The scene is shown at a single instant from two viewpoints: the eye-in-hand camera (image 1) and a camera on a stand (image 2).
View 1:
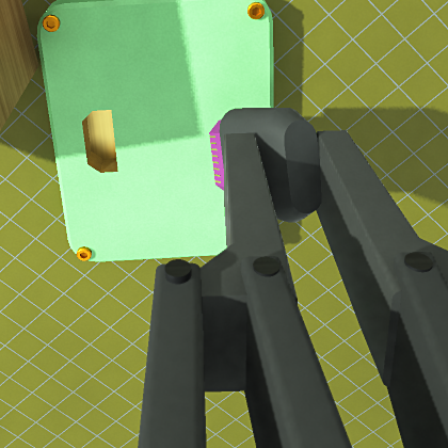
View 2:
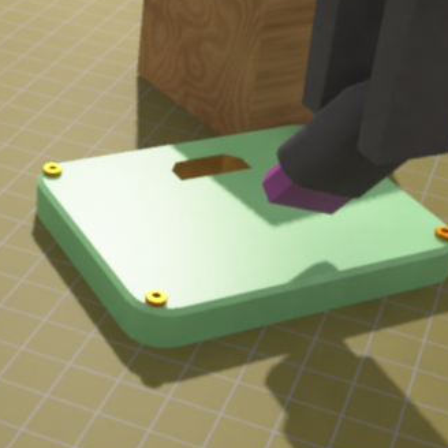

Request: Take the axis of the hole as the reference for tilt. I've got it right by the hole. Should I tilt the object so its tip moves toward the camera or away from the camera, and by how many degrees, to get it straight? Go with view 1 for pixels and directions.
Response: Tip toward the camera, 26°

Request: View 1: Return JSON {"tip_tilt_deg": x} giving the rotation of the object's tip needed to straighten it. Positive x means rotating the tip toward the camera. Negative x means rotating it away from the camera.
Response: {"tip_tilt_deg": 26}

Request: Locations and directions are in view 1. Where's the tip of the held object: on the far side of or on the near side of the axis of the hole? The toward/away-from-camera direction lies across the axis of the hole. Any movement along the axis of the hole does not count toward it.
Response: near side

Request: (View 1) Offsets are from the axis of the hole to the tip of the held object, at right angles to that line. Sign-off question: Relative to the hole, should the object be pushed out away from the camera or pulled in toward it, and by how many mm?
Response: Out away from the camera, 4.7 mm

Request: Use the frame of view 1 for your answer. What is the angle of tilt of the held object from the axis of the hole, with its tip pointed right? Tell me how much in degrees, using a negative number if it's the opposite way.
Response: -24

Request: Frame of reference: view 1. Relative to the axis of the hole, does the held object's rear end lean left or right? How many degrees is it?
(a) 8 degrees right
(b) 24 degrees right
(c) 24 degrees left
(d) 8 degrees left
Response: b

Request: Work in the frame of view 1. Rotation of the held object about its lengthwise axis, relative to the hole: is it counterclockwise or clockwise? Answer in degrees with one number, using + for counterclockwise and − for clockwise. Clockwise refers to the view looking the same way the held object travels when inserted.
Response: -2

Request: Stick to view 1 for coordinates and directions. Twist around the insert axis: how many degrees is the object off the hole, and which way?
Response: 2°, clockwise

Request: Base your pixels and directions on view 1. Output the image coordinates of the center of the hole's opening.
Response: (99, 142)

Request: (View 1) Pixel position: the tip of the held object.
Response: (225, 156)

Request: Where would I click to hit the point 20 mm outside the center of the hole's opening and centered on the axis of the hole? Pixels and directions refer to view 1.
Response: (92, 173)

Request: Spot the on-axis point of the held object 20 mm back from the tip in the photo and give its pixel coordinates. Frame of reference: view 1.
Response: (261, 160)

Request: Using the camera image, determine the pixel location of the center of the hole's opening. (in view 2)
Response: (208, 166)

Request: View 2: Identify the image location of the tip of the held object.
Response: (294, 193)

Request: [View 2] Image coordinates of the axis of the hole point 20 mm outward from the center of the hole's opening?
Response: (216, 102)

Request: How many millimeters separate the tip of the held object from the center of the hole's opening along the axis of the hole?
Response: 14.2 mm

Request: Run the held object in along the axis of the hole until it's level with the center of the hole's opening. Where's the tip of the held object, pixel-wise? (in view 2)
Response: (286, 240)

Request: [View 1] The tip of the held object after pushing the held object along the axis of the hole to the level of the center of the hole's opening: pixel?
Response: (222, 134)
